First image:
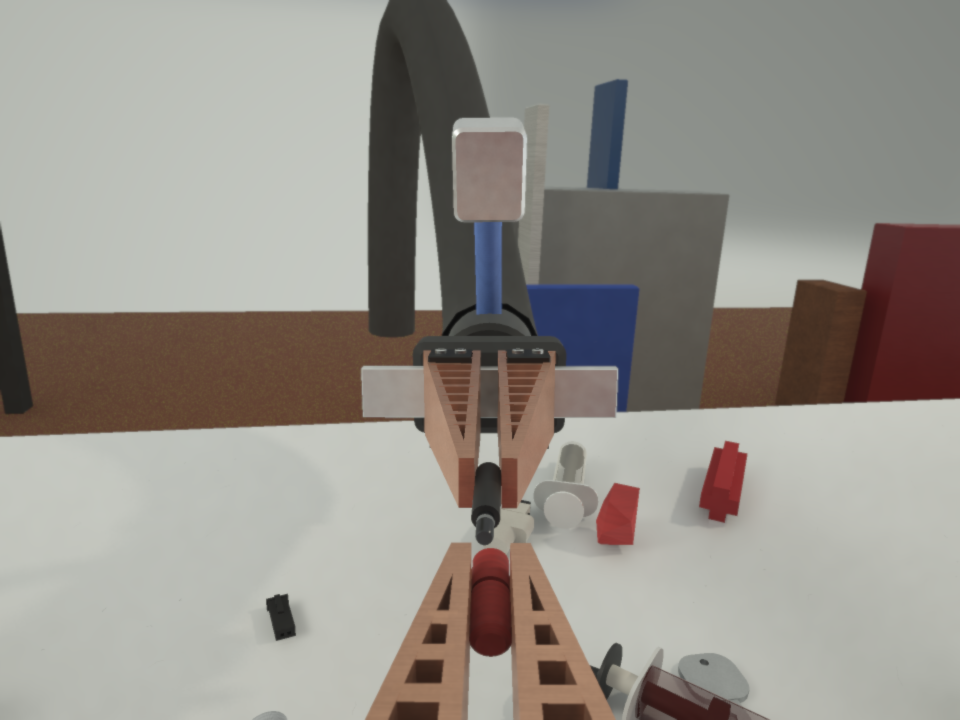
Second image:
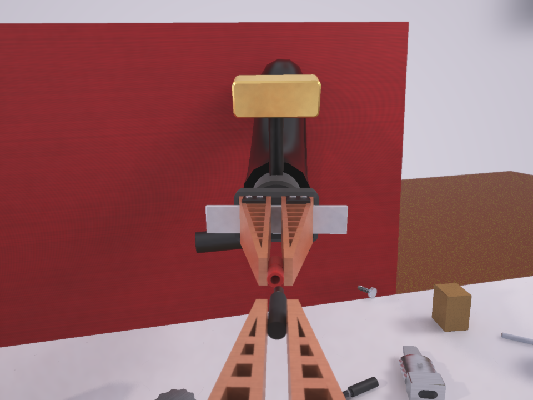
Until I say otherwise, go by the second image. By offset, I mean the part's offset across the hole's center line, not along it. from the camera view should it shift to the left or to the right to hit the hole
to the left
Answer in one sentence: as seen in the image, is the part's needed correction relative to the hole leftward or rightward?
Its needed correction is leftward.
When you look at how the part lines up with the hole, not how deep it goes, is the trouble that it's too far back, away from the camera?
Yes
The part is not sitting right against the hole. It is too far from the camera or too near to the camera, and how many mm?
Too far from the camera, by 0.6 mm.
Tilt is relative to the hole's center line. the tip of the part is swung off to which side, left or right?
right
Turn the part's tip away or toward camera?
away
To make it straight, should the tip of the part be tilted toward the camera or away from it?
The tip should be tilted 2.0° away from the camera.
